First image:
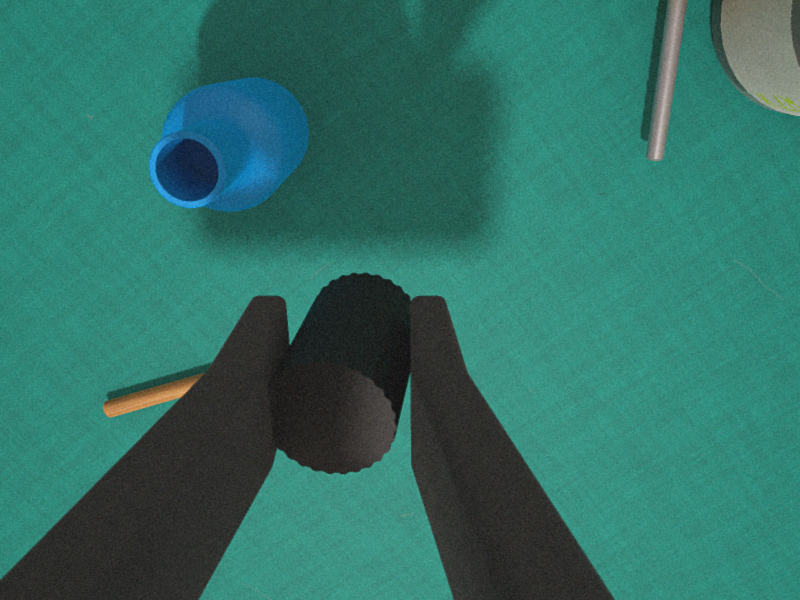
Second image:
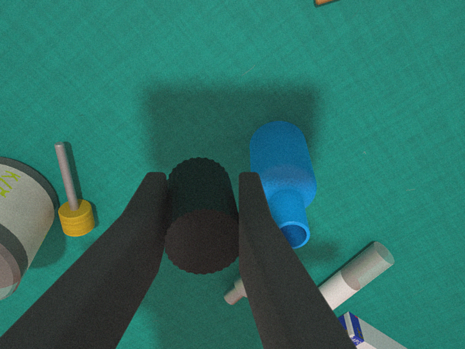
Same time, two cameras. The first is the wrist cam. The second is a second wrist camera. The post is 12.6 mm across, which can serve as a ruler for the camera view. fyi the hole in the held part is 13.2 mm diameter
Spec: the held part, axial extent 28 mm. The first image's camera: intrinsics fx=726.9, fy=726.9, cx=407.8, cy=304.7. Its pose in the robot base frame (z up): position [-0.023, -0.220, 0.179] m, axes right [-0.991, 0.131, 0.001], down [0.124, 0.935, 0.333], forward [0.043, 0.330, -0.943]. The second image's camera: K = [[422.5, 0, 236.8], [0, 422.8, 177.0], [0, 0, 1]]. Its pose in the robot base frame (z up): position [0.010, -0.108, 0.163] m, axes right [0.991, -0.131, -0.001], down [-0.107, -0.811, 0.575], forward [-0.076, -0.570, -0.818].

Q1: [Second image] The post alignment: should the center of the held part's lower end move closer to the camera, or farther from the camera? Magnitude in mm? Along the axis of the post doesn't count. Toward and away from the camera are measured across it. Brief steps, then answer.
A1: The second image: leading end at [198, 186], post at [291, 236]
The first image: leading end at [365, 322], post at [186, 170]
Let g be the gap along the axis, d the offset away from the second image's camera, and s the offset to the right in the second image
s ≈ -28.2 mm
In the second image it looks -17.7 mm out along the axis: 0.69 g + 0.72 d + 0.1 s = -17.7
In the first image it looks 35.3 mm across the axis (down is positive): -0.9 d - 0.43 s = 35.3
Solving: g = 5.3 mm, d = -25.7 mm
=> 25.7 mm farther
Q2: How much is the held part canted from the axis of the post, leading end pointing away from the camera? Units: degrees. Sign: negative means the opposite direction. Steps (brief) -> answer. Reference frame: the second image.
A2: Leading end at [198, 186]
20 mm back along its center line: [202, 224]
If it were straight, that would be at [192, 233]
The difference has a component of 7.9 px closer to the camera
At about 3.02 px/mm, that's 7.9 / 3.02 = 2.6 mm
Its tail end leans asin(2.6 / 20) = 7° that way, so its leading end points farther from the camera
=> 7
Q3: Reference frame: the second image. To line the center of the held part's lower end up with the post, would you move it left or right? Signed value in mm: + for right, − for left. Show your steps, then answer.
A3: Leading end at [198, 186], post at [291, 236]
Gap along the axis ≈ 5.5 mm
Pushed straight on, it lands at [200, 175]
Its miss has a component of 88.9 px left
Scale that way ≈ 3.16 px/mm
Offset = 88.9 / 3.16 = 28.1 mm
=> 28.1
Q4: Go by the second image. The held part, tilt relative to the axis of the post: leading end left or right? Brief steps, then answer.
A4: Leading end at [198, 186]
20 mm back along its center line: [202, 224]
If it were straight, that would be at [192, 233]
The difference has a component of 10.7 px right
At about 4.0 px/mm, that's 10.7 / 4.0 = 2.7 mm
Its tail end leans asin(2.7 / 20) = 8° that way, so its leading end points left
=> Left
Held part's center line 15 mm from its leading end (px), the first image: [347, 369]
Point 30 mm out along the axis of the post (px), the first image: [118, 208]
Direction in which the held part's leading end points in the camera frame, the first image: [0.13, -0.45, 0.88]
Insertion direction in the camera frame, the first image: [0.00, -0.33, 0.94]
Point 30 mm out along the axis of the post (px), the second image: [302, 311]
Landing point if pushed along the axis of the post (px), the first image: [367, 311]
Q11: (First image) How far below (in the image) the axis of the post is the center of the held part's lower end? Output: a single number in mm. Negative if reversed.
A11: 24.7
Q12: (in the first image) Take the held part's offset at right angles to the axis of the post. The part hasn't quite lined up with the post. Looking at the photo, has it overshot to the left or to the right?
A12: It has overshot to the right.
